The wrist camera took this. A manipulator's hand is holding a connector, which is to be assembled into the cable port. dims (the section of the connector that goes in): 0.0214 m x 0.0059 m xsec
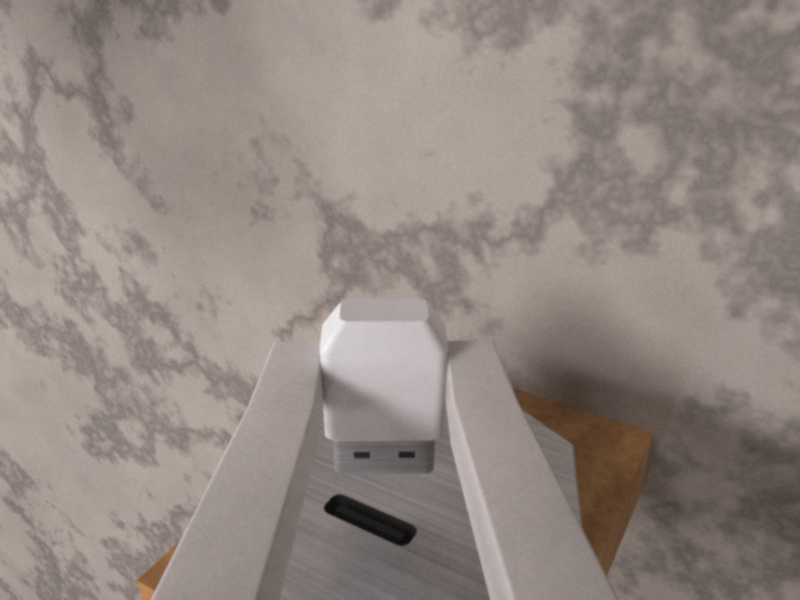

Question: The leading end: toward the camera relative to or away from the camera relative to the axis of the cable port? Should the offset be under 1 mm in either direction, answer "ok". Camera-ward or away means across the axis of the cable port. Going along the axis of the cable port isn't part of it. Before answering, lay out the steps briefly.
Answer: Leading end at (384, 464), cable port at (369, 519)
Gap along the axis ≈ 11.6 mm
Pushed straight in, it lands at (385, 503)
Its miss has a component of 14.5 px away from the camera
Scale that way ≈ 3.36 px/mm
Offset = 14.5 / 3.36 = 4.3 mm
Answer: Away

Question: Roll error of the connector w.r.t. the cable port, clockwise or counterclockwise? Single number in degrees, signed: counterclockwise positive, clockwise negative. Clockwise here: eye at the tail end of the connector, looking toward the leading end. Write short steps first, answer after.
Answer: Across its leading end, its midline runs from (335, 465) to (433, 464)
Matched to the cable port, that would run from (343, 447) to (427, 483)
So it's rolled about 31° counterclockwise
Answer: 31

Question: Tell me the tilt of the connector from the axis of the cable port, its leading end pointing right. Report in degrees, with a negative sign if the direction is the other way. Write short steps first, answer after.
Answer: Leading end at (384, 464)
30 mm back along its center line: (384, 352)
If it were straight, that would be at (380, 349)
The difference has a component of 3.0 px right
At about 5.09 px/mm, that's 3.0 / 5.09 = 0.6 mm
Its tail end leans asin(0.6 / 30) = 1° that way, so its leading end points left
Answer: -1

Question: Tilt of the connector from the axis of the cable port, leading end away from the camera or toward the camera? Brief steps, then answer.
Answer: Leading end at (384, 464)
30 mm back along its center line: (384, 352)
If it were straight, that would be at (380, 349)
The difference has a component of 2.2 px toward the camera
At about 2.84 px/mm, that's 2.2 / 2.84 = 0.8 mm
Its tail end leans asin(0.8 / 30) = 2° that way, so its leading end points away from the camera
Answer: Away

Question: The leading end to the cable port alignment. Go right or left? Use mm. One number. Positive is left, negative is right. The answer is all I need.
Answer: 3.7
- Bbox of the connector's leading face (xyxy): [334, 454, 434, 475]
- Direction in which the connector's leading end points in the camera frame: [-0.01, 0.85, 0.52]
